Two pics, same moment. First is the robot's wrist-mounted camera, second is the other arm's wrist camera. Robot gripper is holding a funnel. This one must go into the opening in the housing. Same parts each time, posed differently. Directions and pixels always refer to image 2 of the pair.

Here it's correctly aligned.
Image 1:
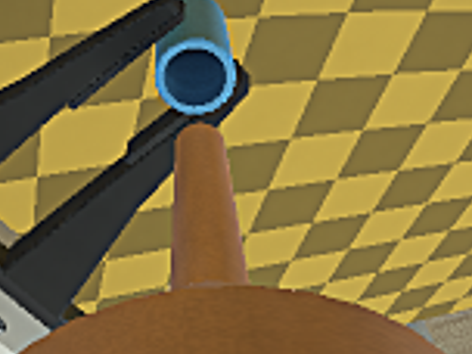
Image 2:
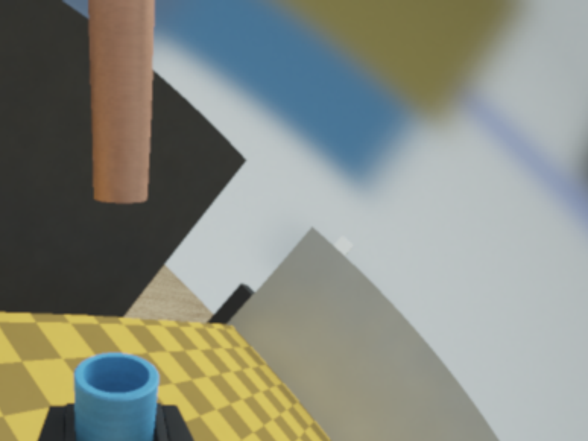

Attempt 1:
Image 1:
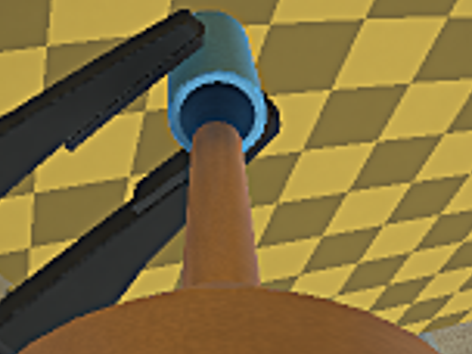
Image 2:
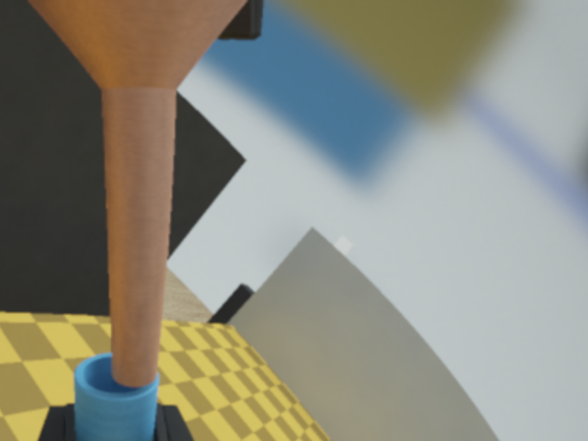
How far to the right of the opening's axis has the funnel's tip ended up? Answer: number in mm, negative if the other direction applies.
3.5
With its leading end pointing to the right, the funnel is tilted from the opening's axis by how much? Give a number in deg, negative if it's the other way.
1
